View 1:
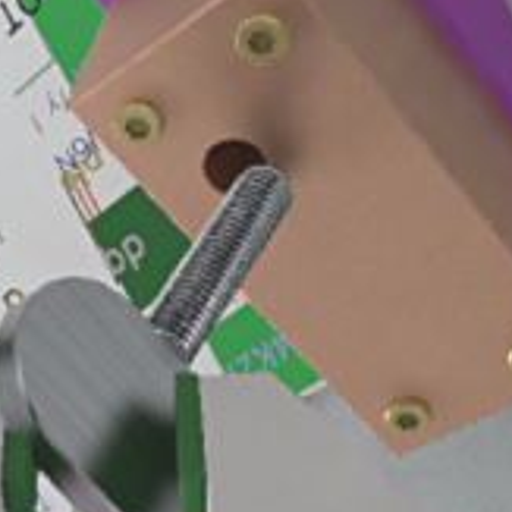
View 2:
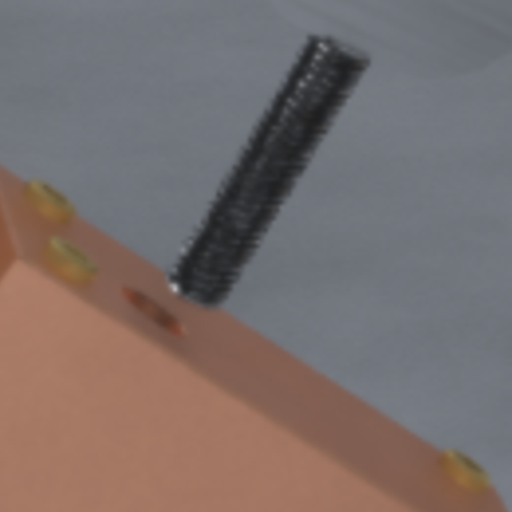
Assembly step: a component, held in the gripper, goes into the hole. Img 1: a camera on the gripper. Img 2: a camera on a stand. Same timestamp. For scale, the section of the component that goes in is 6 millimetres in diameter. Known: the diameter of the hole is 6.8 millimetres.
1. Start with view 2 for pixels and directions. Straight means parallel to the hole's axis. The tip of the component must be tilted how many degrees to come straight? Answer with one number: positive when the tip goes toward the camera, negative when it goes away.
+11.9°

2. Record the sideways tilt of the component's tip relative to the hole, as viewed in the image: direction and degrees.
Right, 4.8°

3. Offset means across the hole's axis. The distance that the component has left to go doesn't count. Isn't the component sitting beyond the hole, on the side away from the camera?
Yes

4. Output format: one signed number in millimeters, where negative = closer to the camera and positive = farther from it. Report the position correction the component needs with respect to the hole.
-3.1

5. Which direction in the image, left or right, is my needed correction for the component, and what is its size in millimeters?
Left, 1.6 mm

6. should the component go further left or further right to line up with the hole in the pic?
further left

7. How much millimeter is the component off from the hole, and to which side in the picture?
1.6 mm to the right
